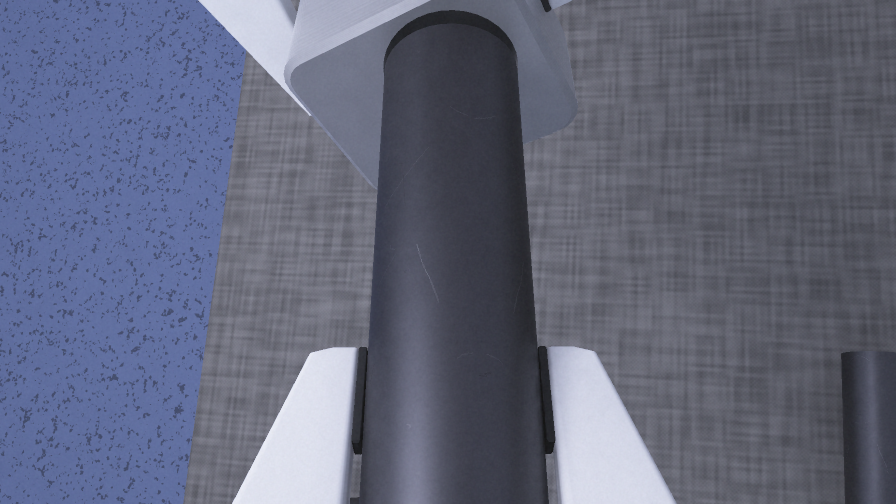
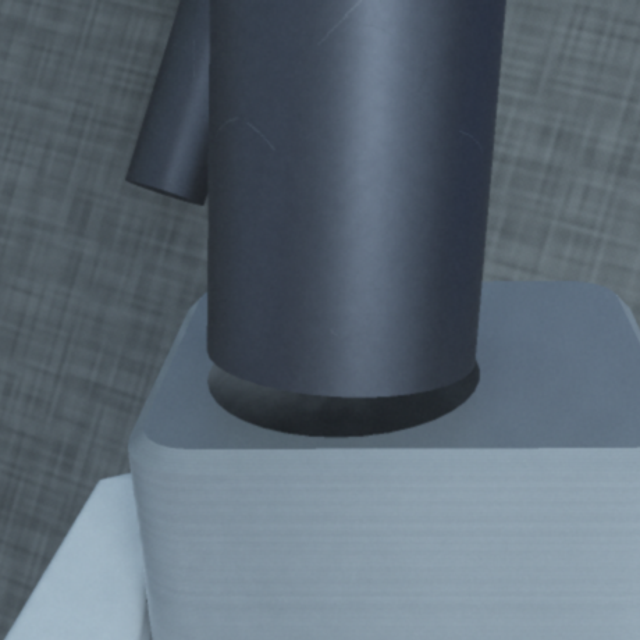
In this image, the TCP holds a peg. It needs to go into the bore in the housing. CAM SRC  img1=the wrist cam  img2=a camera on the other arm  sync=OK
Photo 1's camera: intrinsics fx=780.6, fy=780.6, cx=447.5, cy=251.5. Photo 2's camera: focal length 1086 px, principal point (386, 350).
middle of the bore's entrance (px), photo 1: (450, 70)
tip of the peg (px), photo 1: (450, 76)
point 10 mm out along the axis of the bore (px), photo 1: (451, 99)
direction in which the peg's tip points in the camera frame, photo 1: [0.00, -0.84, 0.55]
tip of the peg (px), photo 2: (342, 351)
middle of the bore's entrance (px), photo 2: (344, 371)
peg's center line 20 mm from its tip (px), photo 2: (351, 156)
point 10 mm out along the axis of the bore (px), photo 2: (341, 281)
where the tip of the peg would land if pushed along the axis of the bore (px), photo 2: (342, 372)
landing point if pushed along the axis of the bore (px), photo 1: (450, 69)
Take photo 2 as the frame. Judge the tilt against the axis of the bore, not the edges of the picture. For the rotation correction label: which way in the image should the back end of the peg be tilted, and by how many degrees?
Left, 4.3°
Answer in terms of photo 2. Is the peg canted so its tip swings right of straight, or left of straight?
Left
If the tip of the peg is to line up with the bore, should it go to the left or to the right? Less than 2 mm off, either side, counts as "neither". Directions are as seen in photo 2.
neither
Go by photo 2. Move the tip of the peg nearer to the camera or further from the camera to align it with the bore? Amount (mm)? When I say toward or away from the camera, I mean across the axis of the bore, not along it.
0.2 mm further
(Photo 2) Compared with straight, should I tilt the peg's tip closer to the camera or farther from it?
Farther from the camera.
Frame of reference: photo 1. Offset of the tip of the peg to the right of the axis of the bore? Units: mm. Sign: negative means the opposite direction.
0.0
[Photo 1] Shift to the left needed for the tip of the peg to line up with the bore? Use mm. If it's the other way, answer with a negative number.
0.0
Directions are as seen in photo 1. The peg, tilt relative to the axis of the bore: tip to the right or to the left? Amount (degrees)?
0.0°
